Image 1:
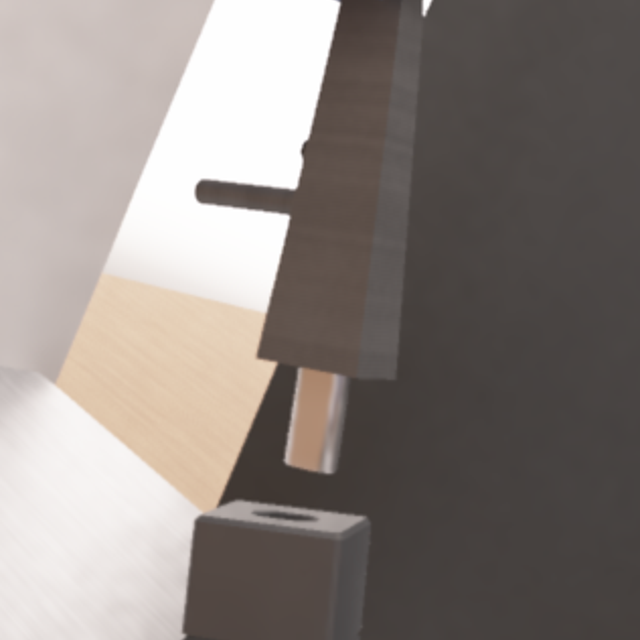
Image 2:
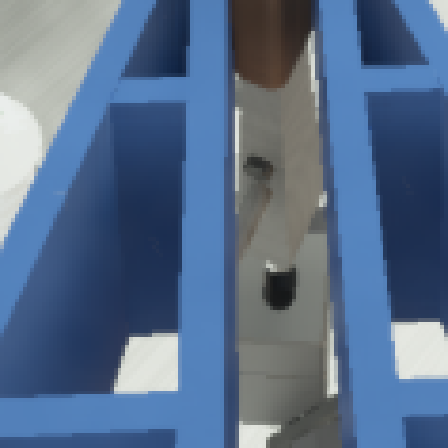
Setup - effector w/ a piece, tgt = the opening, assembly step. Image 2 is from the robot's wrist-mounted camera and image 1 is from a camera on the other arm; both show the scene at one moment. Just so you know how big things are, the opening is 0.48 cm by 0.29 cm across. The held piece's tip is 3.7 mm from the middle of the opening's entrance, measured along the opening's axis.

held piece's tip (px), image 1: (310, 467)
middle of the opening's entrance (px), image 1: (285, 515)
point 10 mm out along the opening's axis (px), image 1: (299, 379)
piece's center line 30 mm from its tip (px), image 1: (372, 68)
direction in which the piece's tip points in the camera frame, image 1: [-0.15, 0.98, -0.09]
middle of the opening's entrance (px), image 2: (280, 284)
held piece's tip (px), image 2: (282, 253)
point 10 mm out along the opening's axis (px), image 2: (277, 241)
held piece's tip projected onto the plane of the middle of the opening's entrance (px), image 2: (283, 268)
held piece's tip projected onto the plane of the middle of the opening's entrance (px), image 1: (305, 518)
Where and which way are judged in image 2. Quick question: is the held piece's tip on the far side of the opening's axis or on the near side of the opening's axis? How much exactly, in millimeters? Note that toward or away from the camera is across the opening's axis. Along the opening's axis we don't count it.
far side, 2 mm
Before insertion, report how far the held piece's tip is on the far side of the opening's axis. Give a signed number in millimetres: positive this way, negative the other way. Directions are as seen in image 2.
2
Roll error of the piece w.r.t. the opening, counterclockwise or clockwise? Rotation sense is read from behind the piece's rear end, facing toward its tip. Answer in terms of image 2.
clockwise
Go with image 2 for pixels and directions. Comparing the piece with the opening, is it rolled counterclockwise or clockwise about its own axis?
clockwise
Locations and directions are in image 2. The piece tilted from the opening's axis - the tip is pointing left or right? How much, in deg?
left, 1 degree
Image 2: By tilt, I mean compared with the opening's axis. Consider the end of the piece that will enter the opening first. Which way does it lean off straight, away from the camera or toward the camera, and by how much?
Toward the camera, 3°
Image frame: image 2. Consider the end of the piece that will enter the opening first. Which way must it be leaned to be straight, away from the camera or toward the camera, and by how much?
Away from the camera, 3°
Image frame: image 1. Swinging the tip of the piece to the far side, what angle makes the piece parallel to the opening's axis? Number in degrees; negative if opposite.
-1
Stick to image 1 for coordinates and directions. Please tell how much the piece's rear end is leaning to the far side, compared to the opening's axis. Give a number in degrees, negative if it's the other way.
-1
